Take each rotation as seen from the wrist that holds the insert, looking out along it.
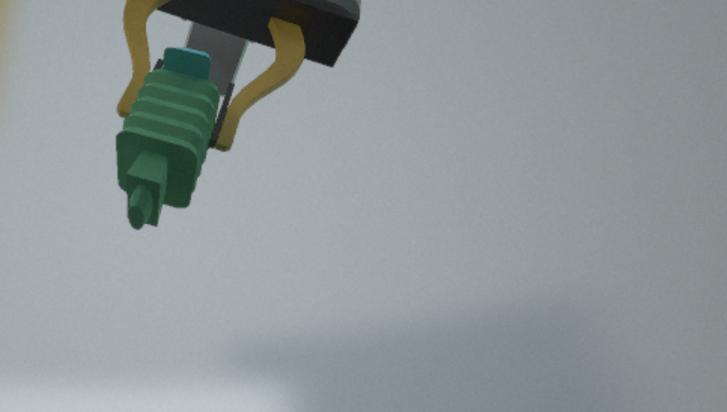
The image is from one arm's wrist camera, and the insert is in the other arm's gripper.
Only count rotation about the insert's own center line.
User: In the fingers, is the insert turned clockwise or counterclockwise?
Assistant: clockwise

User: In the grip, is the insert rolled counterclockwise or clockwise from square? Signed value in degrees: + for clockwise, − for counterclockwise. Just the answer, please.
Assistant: 6

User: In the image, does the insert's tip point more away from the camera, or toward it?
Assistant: toward
